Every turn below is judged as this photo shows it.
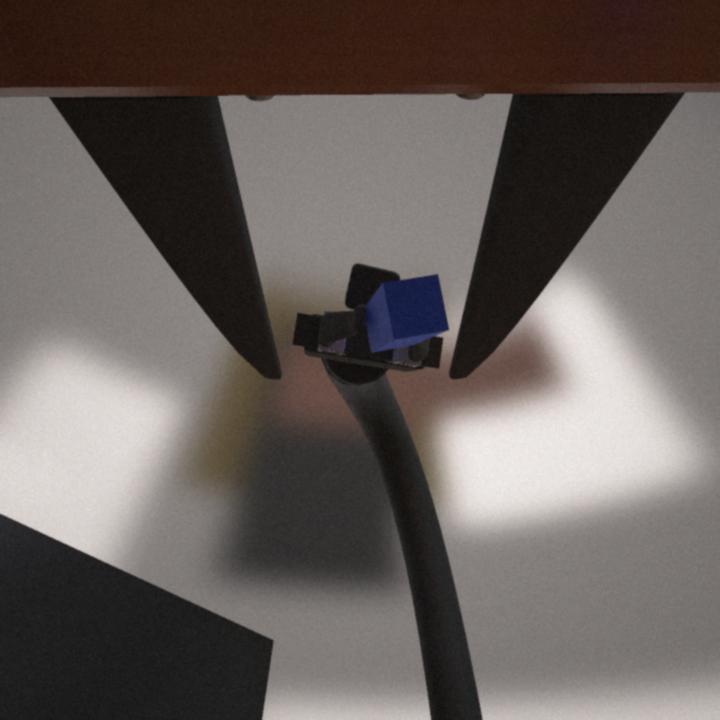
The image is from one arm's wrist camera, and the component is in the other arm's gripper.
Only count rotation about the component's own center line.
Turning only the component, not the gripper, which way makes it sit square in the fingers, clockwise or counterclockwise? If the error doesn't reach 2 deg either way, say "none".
Clockwise
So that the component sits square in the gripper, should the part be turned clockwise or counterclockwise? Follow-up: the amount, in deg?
Clockwise, 20 deg
